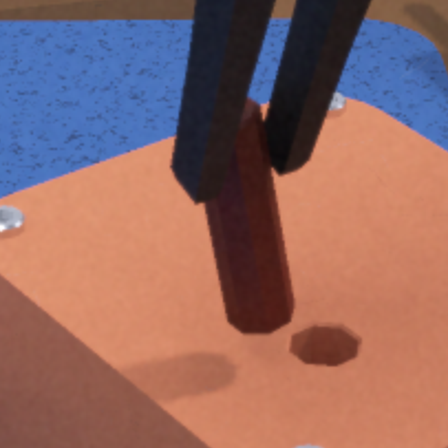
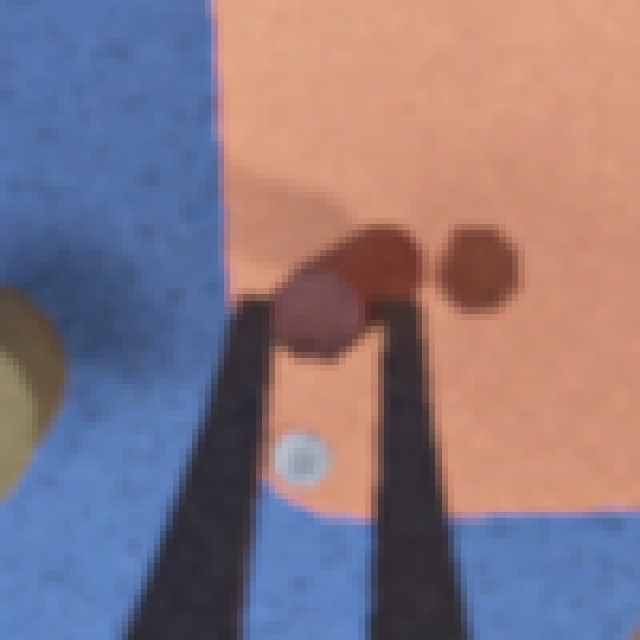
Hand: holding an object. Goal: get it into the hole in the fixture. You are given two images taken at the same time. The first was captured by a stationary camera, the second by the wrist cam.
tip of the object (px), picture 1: (261, 316)
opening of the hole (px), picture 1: (324, 343)
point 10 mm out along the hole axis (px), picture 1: (328, 266)
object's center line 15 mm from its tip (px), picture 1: (240, 201)
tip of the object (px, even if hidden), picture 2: (385, 265)
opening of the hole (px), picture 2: (476, 270)
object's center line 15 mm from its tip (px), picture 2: (346, 293)
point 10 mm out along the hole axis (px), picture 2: (479, 294)
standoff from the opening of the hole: 5.6 mm
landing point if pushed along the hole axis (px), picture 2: (386, 253)
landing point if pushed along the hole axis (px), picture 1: (260, 360)

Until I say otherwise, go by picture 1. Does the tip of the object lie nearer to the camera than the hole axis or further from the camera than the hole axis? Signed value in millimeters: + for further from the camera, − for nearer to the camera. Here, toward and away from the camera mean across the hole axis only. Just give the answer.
-3.6

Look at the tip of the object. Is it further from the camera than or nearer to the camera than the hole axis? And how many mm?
3.6 mm nearer

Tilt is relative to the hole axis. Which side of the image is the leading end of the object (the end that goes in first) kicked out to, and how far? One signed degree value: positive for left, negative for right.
-10°

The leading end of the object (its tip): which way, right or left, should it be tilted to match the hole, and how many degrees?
Left, 10°

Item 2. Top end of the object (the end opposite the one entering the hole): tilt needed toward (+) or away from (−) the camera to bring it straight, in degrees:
-4°
